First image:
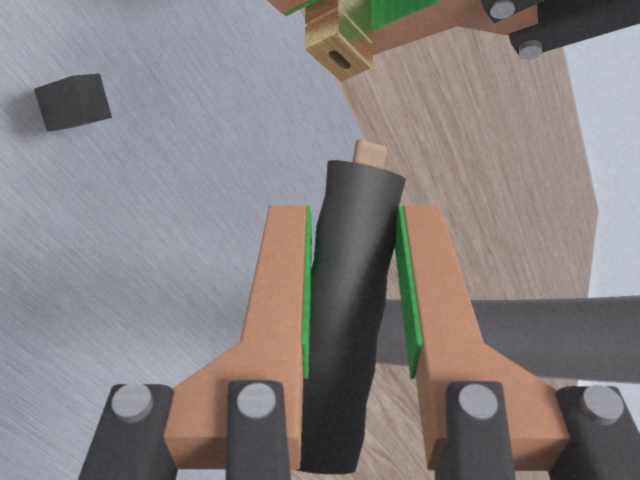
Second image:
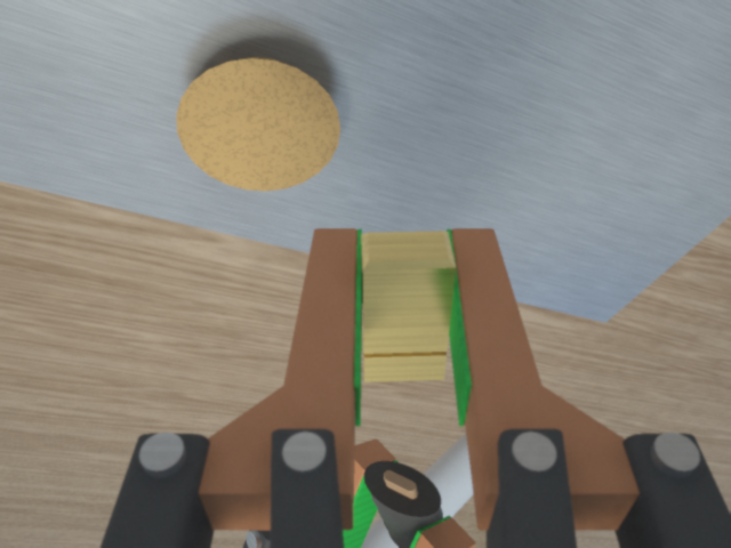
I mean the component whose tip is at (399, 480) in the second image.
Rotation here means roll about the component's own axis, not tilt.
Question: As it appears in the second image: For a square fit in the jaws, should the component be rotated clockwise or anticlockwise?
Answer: Clockwise

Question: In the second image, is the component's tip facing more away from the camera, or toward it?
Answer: Toward

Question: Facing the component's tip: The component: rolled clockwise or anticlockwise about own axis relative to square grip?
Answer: Anticlockwise
